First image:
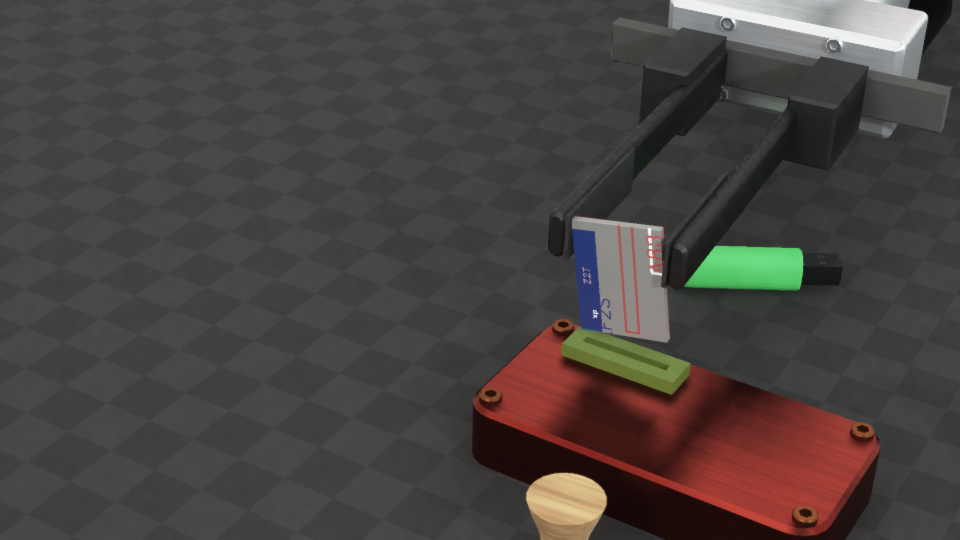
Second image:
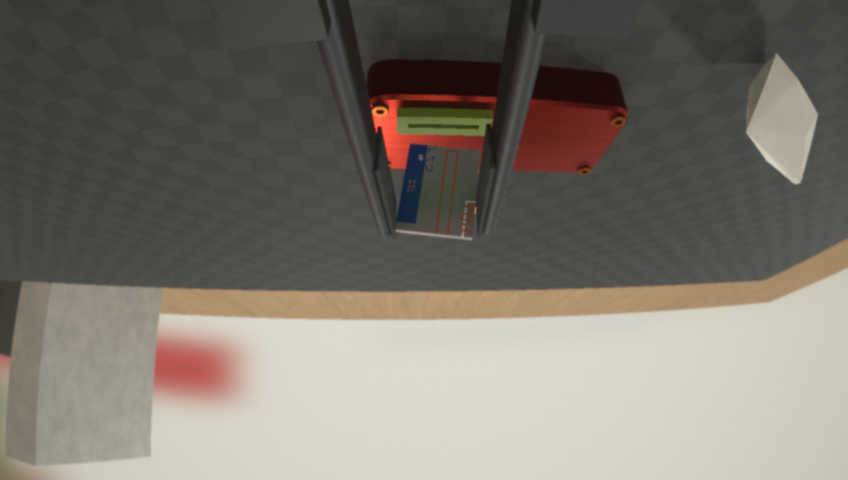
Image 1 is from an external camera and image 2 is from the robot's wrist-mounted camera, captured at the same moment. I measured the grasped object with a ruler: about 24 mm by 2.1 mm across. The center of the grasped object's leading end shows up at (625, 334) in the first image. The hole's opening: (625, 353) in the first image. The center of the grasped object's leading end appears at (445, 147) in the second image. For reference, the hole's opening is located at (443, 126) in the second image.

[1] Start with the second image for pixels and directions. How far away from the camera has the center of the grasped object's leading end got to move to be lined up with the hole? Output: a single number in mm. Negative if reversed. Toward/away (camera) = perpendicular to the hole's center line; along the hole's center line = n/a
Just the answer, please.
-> -2.3
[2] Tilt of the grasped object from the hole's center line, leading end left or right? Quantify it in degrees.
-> Right, 8 deg
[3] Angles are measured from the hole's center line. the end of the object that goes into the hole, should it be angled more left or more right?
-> left
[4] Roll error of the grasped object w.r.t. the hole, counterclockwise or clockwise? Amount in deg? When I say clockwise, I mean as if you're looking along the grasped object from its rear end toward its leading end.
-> Counterclockwise, 4 deg
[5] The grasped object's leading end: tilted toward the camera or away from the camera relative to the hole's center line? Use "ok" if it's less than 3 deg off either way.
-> ok
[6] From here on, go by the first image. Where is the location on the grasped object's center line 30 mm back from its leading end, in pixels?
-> (617, 230)
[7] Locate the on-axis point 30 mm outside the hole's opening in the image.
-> (633, 254)
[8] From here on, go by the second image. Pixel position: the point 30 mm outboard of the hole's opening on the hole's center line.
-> (446, 205)
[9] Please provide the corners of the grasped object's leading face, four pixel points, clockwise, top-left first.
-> (409, 142), (480, 149), (480, 153), (410, 146)
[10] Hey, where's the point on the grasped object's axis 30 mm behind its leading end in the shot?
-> (434, 229)
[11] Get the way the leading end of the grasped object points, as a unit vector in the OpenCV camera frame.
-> [0.13, -0.93, 0.36]
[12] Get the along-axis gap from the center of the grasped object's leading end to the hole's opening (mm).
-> 7.4 mm
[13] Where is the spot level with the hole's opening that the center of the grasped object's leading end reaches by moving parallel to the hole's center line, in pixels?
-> (444, 130)
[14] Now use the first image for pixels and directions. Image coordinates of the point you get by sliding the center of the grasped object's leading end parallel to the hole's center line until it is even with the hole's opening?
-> (623, 357)
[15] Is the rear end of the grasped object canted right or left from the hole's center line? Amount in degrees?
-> Left, 8 deg
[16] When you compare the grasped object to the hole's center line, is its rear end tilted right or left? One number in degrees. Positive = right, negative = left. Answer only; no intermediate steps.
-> -8
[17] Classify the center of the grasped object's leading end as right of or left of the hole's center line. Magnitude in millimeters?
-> Left, 0.6 mm
